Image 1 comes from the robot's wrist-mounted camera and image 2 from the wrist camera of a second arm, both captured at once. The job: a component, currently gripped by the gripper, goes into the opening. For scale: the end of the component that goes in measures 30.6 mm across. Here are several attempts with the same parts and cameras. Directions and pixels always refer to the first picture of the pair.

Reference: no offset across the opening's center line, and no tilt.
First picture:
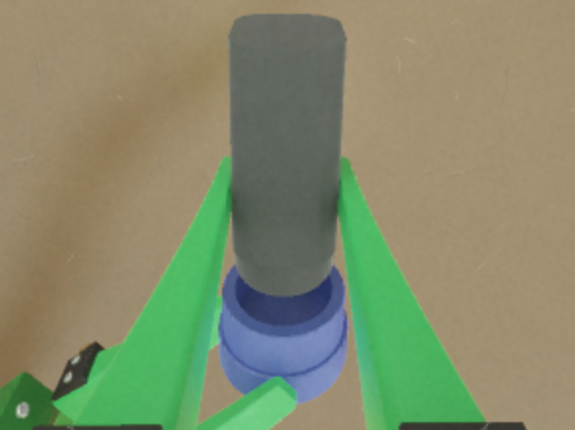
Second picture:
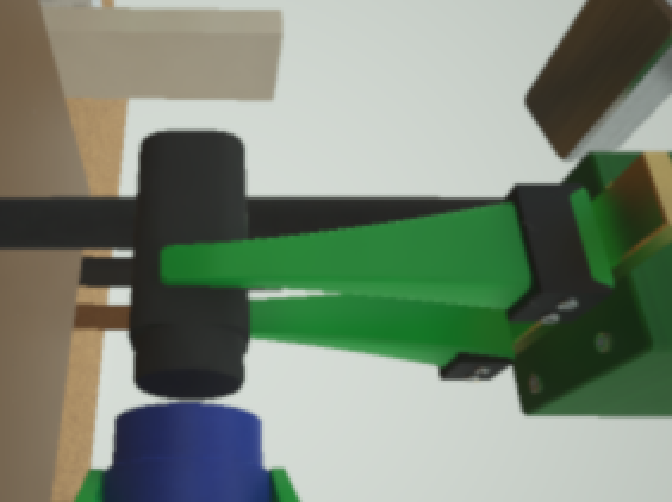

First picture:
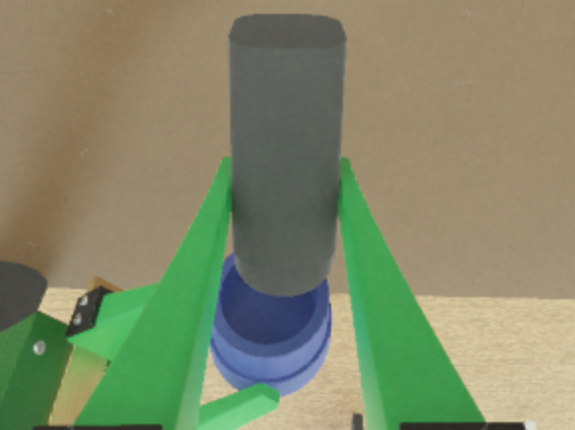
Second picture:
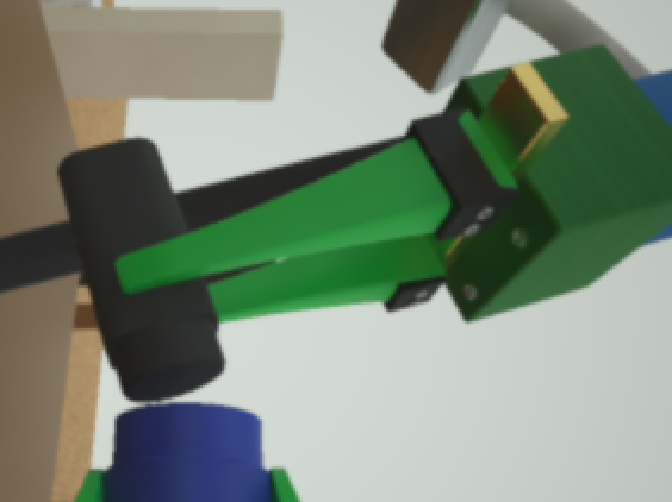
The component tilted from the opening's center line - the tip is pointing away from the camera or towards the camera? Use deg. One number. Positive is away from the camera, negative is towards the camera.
-18
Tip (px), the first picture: (284, 260)
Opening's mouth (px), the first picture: (269, 292)
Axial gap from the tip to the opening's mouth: 12.3 mm

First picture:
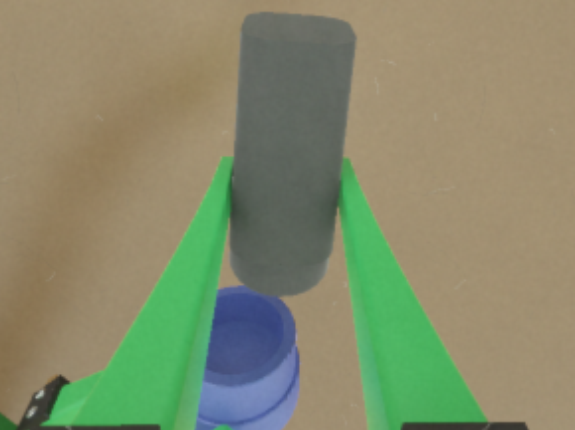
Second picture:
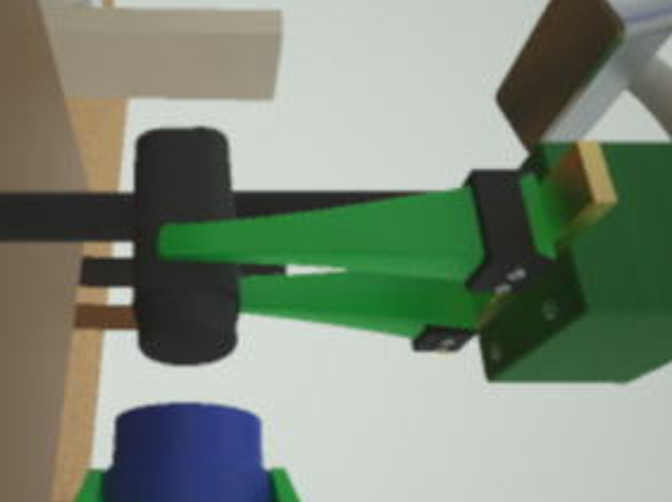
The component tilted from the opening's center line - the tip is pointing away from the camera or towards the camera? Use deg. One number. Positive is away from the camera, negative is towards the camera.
-2
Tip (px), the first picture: (278, 261)
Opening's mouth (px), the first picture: (235, 330)
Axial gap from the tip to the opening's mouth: 25.9 mm

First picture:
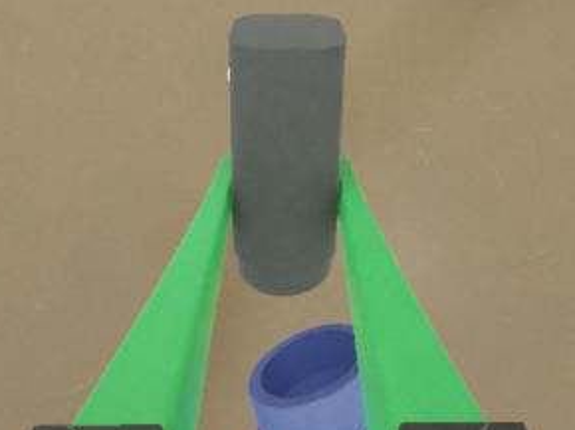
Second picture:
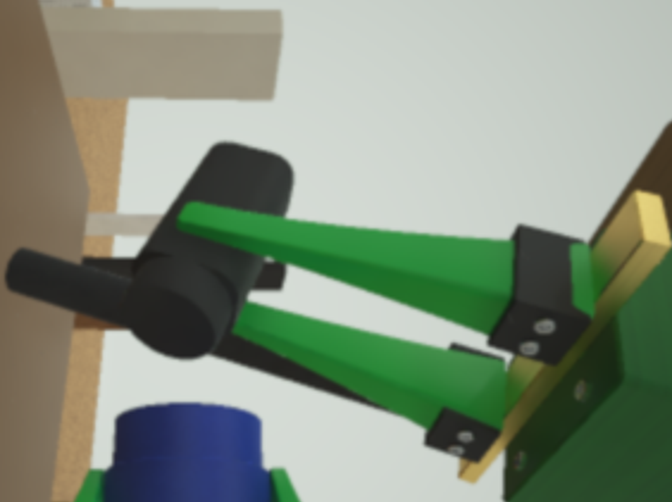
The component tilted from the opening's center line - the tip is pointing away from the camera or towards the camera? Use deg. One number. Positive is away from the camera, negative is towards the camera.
24
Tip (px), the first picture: (284, 260)
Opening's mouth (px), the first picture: (310, 360)
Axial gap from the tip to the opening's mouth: 27.9 mm

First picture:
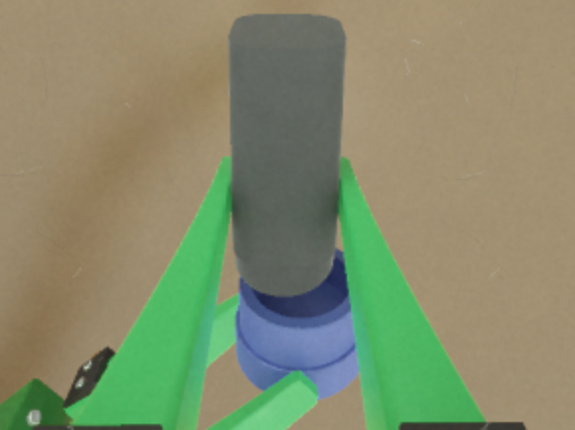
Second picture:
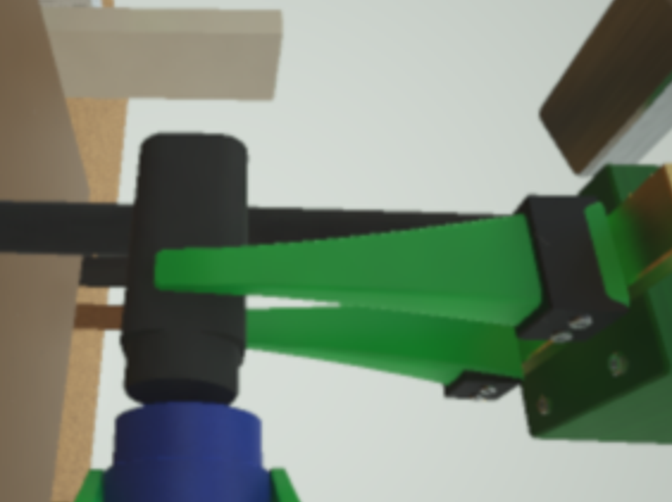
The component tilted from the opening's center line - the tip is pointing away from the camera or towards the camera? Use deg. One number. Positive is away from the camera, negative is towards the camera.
2
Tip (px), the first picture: (284, 260)
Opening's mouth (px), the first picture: (301, 279)
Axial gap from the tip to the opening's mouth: 5.4 mm

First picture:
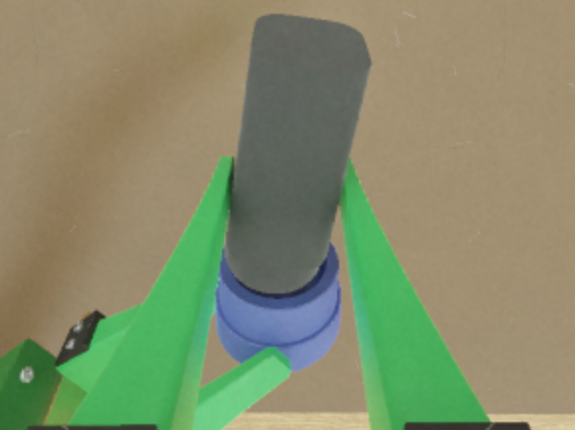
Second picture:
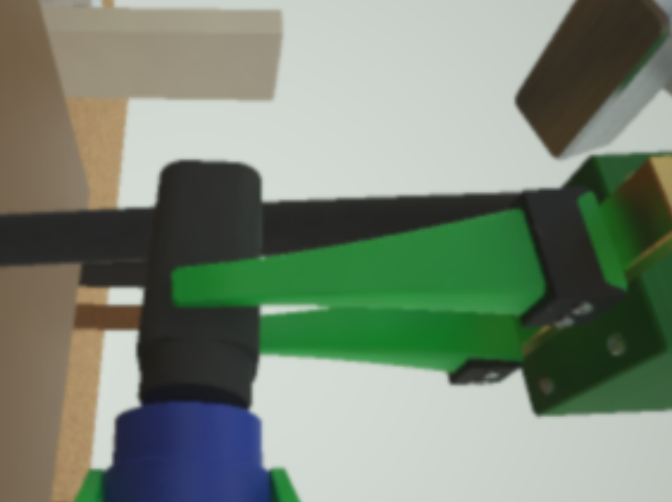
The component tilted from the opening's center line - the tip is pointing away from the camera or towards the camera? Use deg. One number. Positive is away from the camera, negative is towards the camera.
3
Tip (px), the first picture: (272, 254)
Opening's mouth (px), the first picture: (278, 259)
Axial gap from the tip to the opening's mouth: 3.6 mm
